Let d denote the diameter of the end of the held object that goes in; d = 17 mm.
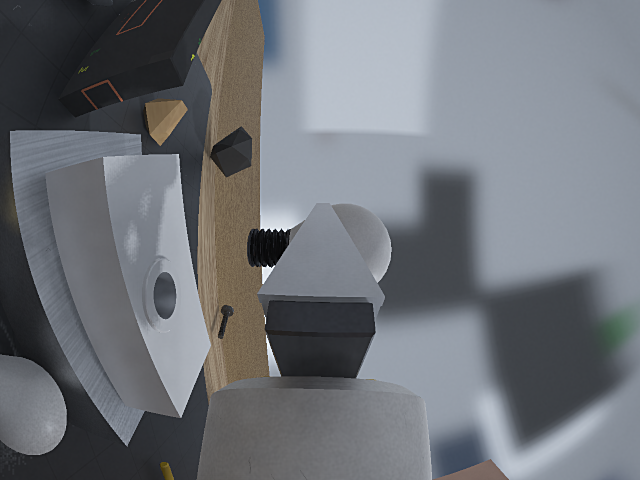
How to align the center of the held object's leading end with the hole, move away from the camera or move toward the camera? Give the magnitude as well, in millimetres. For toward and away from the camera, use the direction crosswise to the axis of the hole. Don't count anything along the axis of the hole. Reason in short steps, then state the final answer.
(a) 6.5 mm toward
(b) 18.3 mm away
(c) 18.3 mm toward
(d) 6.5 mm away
Leading end at (251, 247), hole at (165, 295)
Gap along the axis ≈ 31.7 mm
Pushed straight in, it lands at (184, 249)
Its miss has a component of 19.6 px away from the camera
Scale that way ≈ 1.07 px/mm
Offset = 19.6 / 1.07 = 18.3 mm
=> c

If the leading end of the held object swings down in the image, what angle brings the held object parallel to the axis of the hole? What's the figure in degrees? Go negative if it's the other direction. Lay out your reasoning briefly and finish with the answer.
Leading end at (251, 247)
50 mm back along its center line: (370, 250)
If it were straight, that would be at (368, 243)
The difference has a component of 7.4 px down in the image
At about 2.35 px/mm, that's 7.4 / 2.35 = 3.1 mm
Its tail end leans asin(3.1 / 50) = 4° that way, so its leading end points up in the image
=> 4

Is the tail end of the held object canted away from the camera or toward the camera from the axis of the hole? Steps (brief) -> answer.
If it were straight, the held object would be seen about 79° from end-on
It's seen about 75° from end-on
Its tail end leans 79 - 75 = 4° toward the camera, so its leading end points away from the camera
=> toward

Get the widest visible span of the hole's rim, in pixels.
47 px

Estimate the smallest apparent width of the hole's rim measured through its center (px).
23 px

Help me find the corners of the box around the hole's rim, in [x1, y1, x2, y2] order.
[153, 271, 176, 319]

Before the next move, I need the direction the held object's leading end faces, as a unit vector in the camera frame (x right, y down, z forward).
[-1.00, -0.02, 0.03]

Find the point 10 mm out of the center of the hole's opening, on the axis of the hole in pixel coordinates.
(188, 296)

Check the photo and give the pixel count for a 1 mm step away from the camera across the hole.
1.2
